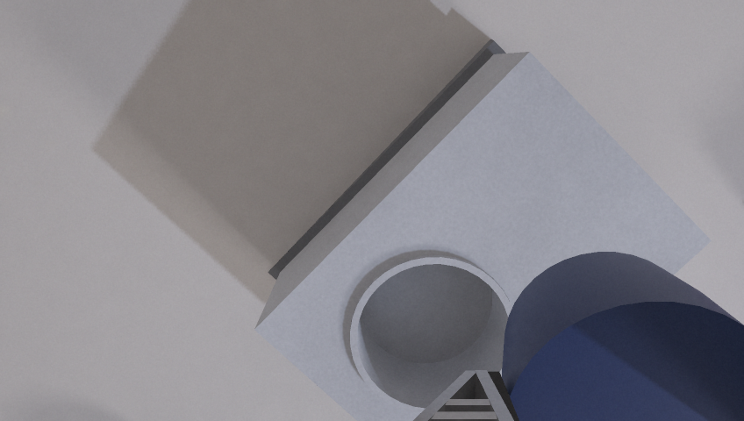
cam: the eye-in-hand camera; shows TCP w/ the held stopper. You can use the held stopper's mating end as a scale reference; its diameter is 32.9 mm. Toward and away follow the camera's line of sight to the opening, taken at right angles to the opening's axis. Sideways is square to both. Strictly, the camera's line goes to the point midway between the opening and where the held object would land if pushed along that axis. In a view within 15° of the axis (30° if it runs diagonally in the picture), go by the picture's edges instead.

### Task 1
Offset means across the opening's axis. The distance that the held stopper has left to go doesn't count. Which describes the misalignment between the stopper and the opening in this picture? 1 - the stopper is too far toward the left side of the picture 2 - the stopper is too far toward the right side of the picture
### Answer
2
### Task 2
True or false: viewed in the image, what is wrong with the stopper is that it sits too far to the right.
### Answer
True
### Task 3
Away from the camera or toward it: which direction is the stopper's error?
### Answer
Toward the camera.
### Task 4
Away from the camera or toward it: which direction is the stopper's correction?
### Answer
Away from the camera.
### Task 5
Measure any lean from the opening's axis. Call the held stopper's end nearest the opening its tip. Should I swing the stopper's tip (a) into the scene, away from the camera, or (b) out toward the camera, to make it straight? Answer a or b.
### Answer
a
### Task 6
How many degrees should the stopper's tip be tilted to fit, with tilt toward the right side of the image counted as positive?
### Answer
-6°
